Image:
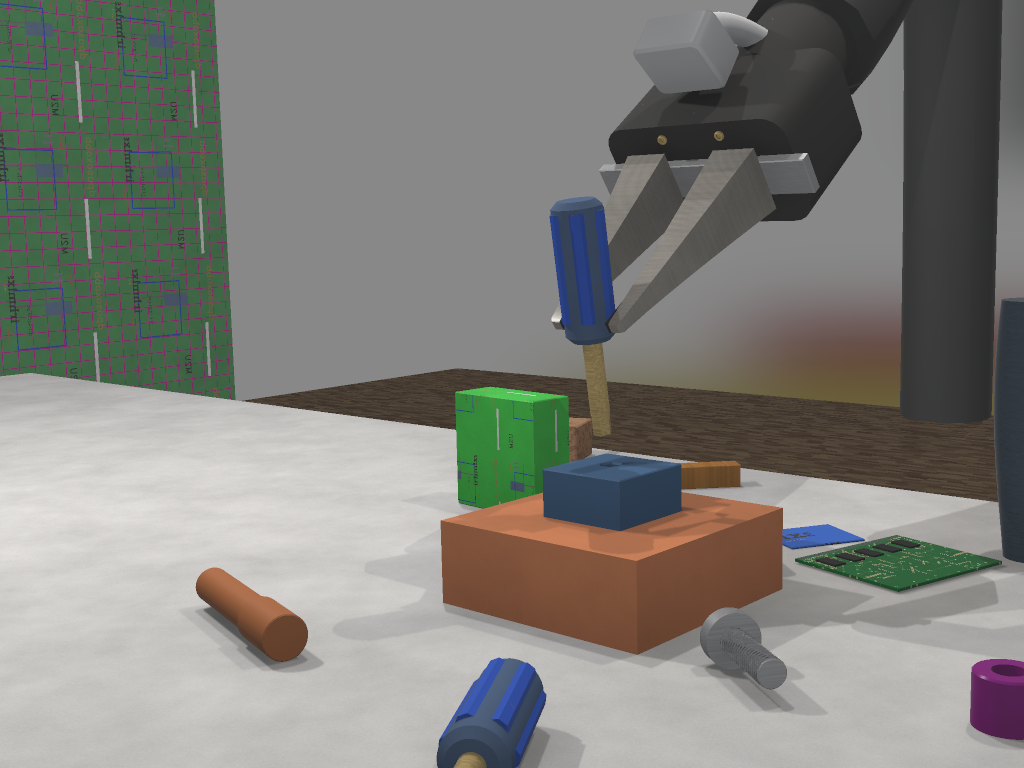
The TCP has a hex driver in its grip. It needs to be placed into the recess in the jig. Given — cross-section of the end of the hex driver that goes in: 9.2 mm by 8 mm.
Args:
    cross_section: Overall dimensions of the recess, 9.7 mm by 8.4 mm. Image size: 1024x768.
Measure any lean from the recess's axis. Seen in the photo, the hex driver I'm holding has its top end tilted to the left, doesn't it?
Yes
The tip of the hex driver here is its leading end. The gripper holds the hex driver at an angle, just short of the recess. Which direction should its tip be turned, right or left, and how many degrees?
Left, 6 degrees
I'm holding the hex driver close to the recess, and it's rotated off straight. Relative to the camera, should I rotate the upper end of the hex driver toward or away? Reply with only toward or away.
away
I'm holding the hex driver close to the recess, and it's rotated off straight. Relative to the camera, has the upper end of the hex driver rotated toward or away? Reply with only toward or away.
toward
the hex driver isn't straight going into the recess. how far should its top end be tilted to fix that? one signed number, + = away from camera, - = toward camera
+8°
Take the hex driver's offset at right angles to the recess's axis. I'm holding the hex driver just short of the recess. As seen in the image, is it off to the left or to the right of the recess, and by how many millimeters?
To the left, 4 mm
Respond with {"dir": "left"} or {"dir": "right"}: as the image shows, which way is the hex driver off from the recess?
{"dir": "left"}
